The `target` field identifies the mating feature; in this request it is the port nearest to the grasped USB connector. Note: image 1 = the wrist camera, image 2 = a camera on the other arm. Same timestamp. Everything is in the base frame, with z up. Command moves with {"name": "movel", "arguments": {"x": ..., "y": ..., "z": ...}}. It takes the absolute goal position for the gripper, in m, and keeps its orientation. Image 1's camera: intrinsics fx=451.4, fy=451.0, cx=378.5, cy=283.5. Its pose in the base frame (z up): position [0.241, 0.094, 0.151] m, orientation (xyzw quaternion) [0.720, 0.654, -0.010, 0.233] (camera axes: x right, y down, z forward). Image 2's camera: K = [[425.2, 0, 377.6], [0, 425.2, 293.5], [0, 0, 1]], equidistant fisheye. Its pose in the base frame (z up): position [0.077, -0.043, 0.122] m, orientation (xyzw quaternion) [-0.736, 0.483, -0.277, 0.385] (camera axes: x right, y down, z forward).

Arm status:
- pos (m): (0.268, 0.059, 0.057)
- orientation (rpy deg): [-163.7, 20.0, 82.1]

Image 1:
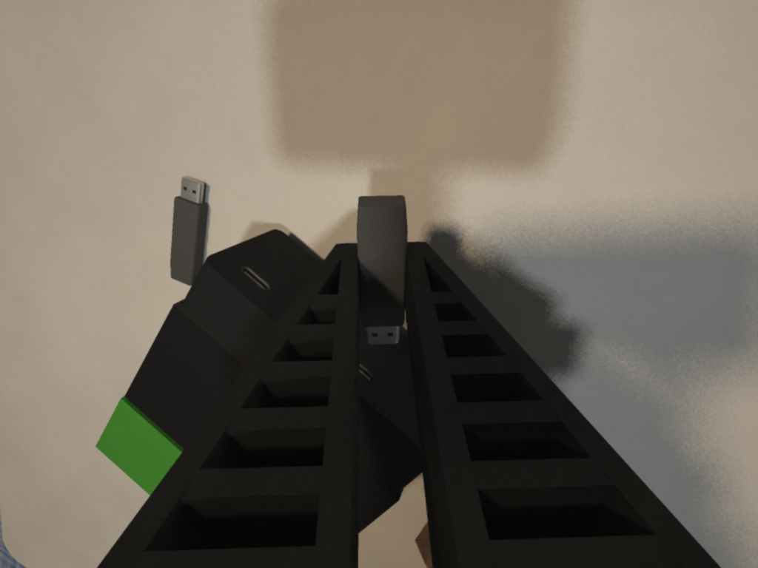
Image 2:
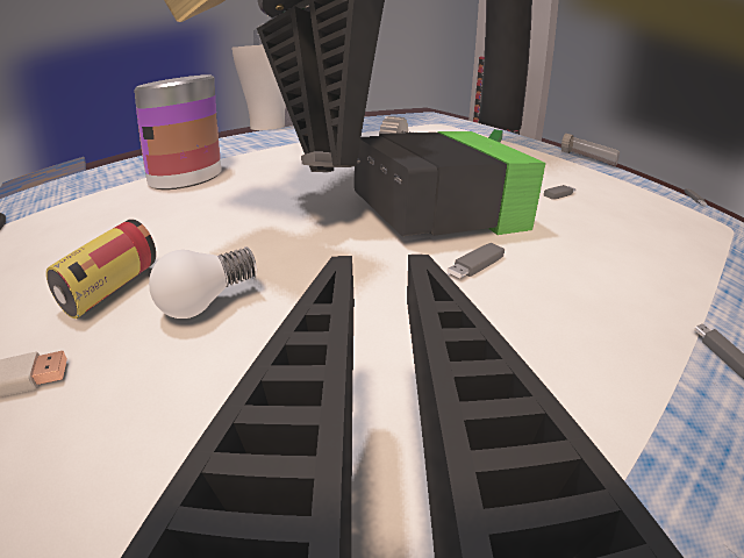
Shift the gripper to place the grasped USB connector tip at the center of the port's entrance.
{"name": "movel", "arguments": {"x": 0.276, "y": 0.052, "z": 0.057}}
